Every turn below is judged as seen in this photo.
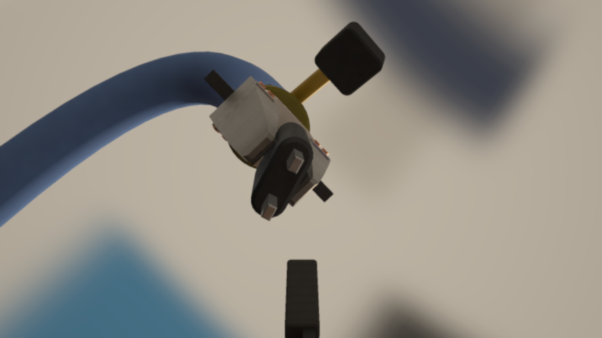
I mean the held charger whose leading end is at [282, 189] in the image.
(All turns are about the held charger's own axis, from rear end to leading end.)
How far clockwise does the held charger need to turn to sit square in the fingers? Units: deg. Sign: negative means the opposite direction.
18
